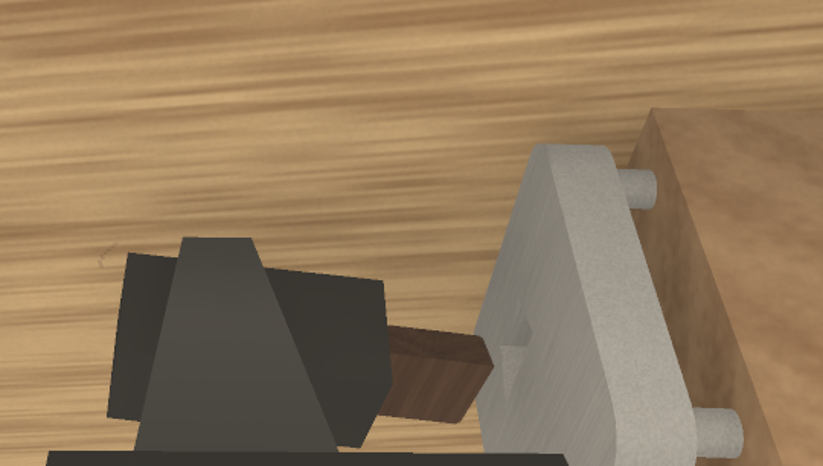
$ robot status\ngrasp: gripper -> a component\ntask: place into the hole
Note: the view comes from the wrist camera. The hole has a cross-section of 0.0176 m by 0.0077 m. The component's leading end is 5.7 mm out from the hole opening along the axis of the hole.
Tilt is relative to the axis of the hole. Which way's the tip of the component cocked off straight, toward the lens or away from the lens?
Away

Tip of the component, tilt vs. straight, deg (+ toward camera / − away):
-6°

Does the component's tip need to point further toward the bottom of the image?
No

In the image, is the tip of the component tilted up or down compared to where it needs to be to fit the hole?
down

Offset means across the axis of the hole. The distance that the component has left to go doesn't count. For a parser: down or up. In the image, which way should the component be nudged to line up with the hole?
up
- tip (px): (474, 376)
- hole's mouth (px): (513, 345)
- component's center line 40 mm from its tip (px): (178, 342)
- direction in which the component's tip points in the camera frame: [0.99, 0.13, 0.06]
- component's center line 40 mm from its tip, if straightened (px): (176, 366)
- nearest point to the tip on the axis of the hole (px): (471, 344)
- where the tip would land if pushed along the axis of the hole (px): (516, 378)
